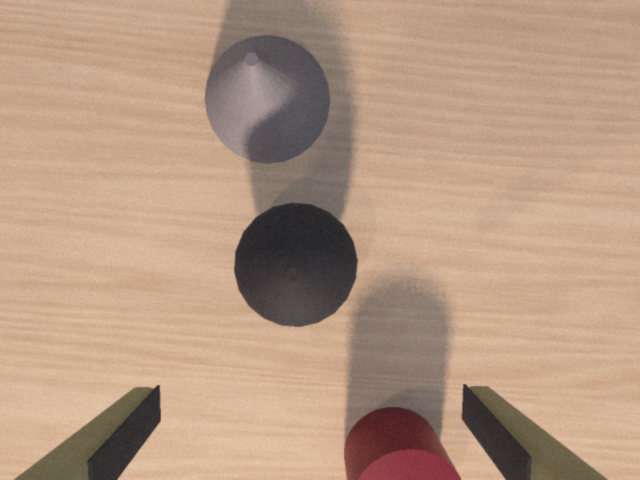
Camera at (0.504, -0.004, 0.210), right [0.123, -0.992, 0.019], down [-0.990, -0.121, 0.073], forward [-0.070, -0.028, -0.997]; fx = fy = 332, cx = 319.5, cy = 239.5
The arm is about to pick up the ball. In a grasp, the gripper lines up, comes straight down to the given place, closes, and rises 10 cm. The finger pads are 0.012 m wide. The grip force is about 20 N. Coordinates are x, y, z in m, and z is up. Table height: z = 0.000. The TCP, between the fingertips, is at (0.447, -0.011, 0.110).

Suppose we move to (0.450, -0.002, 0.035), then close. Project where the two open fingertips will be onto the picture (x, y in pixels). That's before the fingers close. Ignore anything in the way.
(209, 315) and (384, 315)

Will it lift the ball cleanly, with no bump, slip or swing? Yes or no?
No

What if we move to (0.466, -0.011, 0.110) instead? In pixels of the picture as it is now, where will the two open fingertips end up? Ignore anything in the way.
(166, 343) and (471, 342)

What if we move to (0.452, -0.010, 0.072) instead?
(202, 340) and (423, 340)

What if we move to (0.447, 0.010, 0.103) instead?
(108, 383) and (391, 382)
